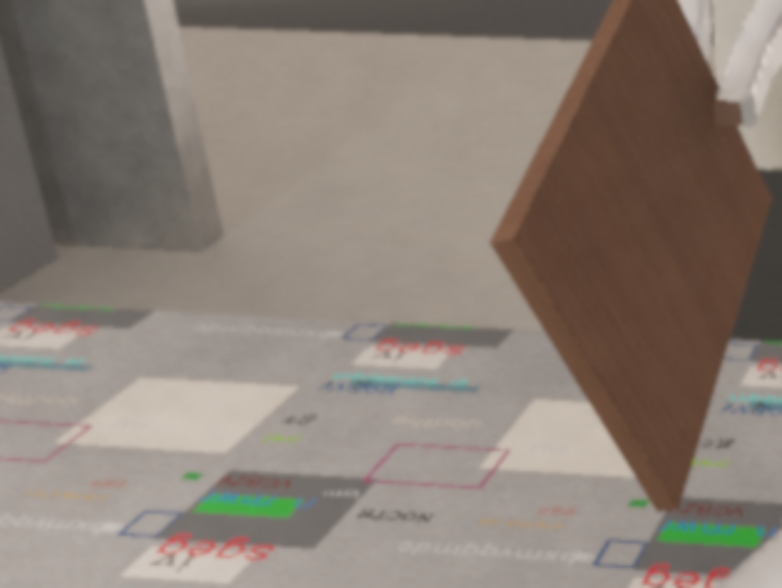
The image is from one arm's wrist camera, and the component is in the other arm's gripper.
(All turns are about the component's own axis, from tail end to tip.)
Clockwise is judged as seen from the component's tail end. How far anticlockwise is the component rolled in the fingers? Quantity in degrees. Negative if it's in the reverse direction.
-16.9

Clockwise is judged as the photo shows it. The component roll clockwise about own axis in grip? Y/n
No
